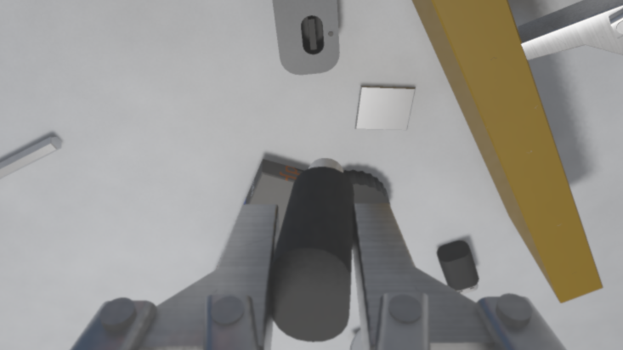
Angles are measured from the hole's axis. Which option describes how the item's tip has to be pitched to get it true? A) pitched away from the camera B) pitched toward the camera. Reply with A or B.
B
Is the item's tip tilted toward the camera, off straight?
No.
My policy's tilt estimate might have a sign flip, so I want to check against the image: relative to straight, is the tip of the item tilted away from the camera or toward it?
The tip is tilted away from the camera.
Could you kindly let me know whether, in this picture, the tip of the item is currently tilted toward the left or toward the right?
The tip is tilted toward the right.
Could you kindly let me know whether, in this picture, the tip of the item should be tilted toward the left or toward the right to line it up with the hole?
The tip should be tilted toward the left.
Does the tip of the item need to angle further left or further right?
Further left
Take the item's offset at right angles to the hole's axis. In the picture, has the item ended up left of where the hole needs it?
Yes
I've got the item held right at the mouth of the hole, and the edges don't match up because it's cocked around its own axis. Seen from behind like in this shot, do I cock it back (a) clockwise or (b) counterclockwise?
b
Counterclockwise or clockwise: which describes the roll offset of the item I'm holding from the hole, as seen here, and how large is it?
Clockwise, 4°.
